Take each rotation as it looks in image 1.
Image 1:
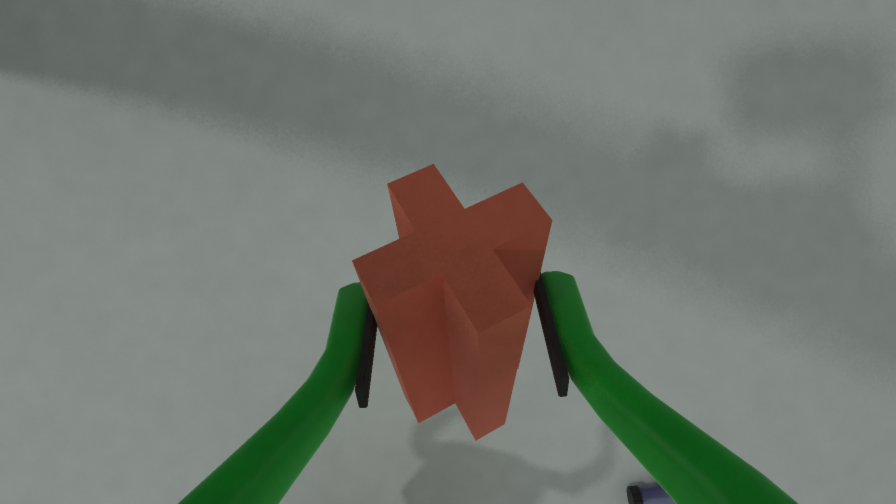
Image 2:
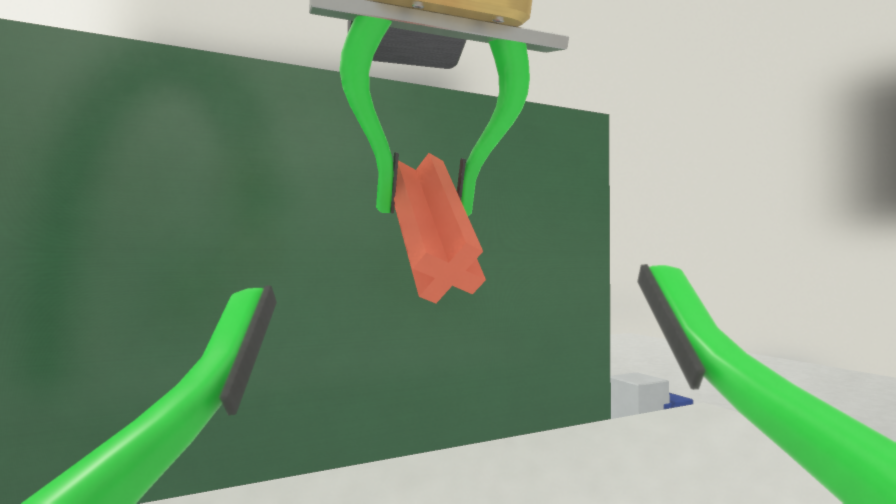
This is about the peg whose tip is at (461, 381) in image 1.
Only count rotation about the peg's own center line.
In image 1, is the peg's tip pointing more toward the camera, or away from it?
Away

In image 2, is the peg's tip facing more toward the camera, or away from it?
Toward

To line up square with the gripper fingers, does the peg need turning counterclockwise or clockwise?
Clockwise
